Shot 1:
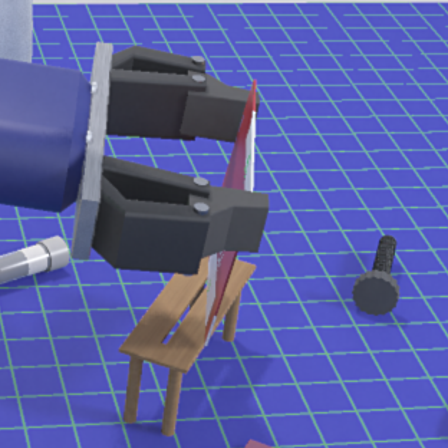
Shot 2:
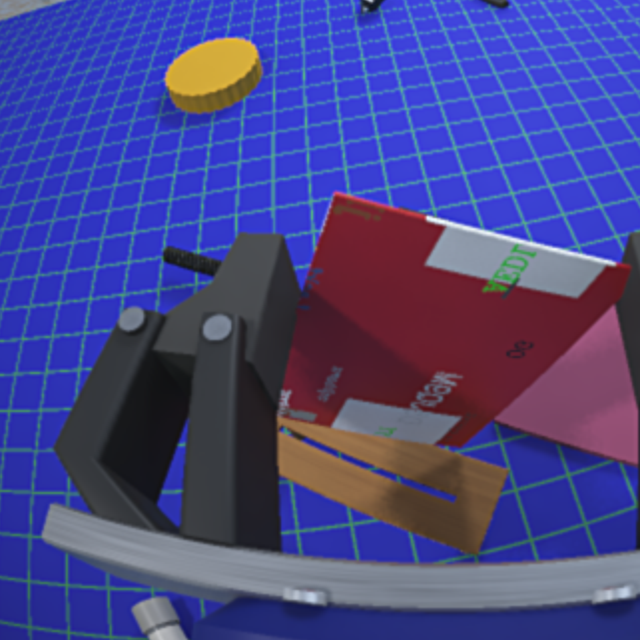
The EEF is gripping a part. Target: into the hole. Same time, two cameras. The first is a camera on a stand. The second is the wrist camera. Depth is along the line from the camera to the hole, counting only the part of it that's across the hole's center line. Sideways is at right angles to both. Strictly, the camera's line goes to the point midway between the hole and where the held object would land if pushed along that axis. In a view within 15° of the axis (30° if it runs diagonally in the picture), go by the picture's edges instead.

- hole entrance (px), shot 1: (189, 305)
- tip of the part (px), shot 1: (208, 283)
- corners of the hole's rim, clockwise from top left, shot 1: (211, 270), (216, 272), (166, 343), (160, 342)
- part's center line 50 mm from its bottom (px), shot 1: (233, 205)
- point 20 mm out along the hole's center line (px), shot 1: (195, 261)
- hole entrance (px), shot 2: (362, 464)
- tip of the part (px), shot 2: (365, 432)
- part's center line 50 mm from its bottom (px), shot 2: (427, 347)
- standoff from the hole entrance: 12.4 mm
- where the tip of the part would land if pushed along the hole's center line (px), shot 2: (373, 446)
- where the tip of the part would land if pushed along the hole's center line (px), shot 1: (204, 310)

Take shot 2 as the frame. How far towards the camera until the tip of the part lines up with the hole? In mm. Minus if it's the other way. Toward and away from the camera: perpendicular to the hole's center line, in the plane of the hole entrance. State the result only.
3.4

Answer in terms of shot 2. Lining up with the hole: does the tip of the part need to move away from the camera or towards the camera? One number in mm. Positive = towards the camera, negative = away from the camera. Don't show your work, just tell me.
3.4

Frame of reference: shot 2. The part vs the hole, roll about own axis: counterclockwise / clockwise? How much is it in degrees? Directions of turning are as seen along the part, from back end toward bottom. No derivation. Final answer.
counterclockwise, 20.9 degrees

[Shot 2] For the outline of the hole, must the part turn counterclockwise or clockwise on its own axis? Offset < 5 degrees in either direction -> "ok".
clockwise

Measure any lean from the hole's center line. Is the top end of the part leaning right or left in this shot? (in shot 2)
Right.

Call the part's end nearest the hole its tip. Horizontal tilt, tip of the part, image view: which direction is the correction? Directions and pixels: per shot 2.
Right
